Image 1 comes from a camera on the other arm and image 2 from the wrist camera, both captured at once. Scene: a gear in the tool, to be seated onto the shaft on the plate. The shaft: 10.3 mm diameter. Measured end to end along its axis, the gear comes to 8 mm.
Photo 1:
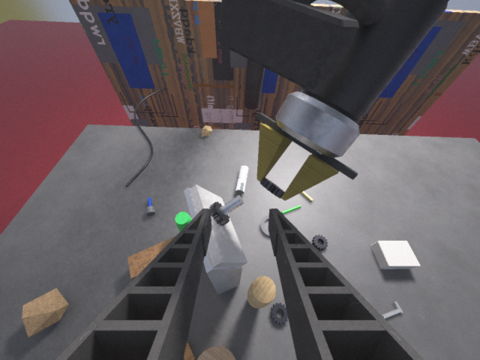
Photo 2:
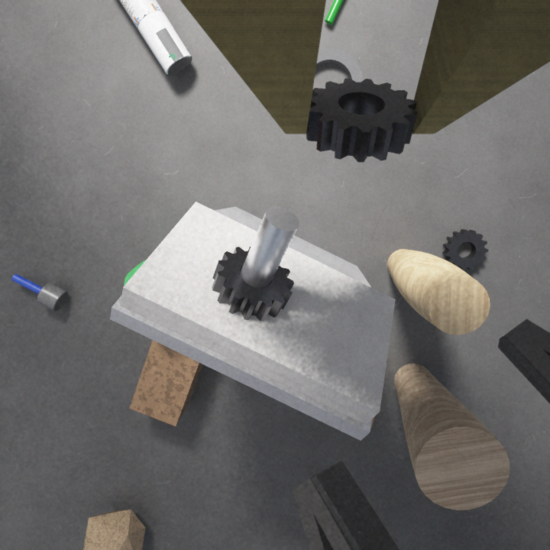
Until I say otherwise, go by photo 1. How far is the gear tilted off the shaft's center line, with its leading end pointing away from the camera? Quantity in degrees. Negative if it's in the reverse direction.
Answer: -1
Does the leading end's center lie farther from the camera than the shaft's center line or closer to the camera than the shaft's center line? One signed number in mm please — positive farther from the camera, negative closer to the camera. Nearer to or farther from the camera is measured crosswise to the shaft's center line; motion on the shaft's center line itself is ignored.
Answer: 0.4
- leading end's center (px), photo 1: (270, 190)
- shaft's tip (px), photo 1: (241, 199)
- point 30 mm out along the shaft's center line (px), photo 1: (265, 183)
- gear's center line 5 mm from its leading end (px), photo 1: (273, 186)
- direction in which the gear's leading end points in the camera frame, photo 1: [-0.58, 0.80, 0.14]
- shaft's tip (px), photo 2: (282, 218)
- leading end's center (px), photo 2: (357, 132)
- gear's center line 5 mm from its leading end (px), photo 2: (360, 113)
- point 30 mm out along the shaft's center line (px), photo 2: (325, 124)
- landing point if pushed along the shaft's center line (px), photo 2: (310, 222)
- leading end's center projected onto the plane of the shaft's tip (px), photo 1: (245, 206)
